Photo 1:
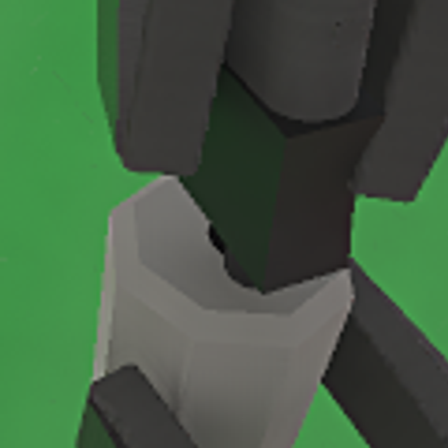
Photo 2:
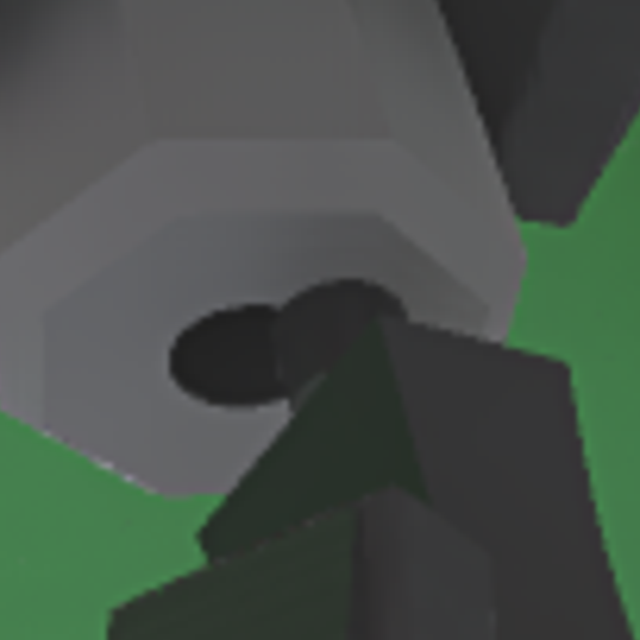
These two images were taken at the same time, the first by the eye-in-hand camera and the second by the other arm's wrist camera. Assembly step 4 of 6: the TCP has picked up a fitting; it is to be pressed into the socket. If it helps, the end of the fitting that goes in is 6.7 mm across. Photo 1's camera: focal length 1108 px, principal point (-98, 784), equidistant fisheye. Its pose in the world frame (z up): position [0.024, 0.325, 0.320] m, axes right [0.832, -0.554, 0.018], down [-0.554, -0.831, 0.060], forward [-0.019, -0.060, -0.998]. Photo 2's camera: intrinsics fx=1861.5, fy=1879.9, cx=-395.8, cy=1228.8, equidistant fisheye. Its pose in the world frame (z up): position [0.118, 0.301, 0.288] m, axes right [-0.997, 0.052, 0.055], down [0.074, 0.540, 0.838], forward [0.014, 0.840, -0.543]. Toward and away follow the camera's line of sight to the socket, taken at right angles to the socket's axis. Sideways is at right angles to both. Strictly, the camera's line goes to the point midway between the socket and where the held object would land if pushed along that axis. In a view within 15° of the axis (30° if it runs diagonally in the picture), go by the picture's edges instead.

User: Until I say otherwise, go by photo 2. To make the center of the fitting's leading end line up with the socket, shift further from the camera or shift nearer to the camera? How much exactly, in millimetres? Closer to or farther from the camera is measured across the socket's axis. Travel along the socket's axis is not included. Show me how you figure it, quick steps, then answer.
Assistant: Photo 2: tip at (337, 322), socket at (248, 358)
Photo 1: tip at (254, 267), socket at (243, 237)
Let g be the gap along the axis, d the offset away from photo 2's camera, and s the offset to the right in photo 2
s ≈ 4.6 mm
In photo 2 it looks -1.1 mm out along the axis: 0.77 g + 0.64 d - 0.02 s = -1.1
In photo 1 it looks 1.9 mm across the axis (right is positive): -0.97 d - 0.26 s = 1.9
Solving: g = 1.3 mm, d = -3.2 mm
Answer: 3.2 mm further

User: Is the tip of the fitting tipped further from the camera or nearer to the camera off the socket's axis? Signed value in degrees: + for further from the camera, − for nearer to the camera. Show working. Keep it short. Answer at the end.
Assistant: If it were straight, the fitting would be seen about 50° from end-on
It's seen about 54° from end-on
Its tail end leans 54 - 50 = 4° further from the camera, so its tip points nearer to the camera
Answer: -4

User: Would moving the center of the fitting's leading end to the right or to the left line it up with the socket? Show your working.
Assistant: Tip at (337, 322), socket at (248, 358)
Gap along the axis ≈ 1.3 mm
Pushed straight in, it lands at (332, 301)
Its miss has a component of 94.8 px to the right
Scale that way ≈ 20.45 px/mm
Offset = 94.8 / 20.45 = 4.6 mm
Answer: left
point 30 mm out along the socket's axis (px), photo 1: (294, 21)
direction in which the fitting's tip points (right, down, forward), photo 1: [0.16, 0.25, 0.96]
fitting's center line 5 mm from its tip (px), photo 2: (362, 407)
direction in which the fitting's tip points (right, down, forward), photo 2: [-0.05, -0.98, 0.21]
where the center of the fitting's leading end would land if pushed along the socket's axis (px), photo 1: (252, 275)
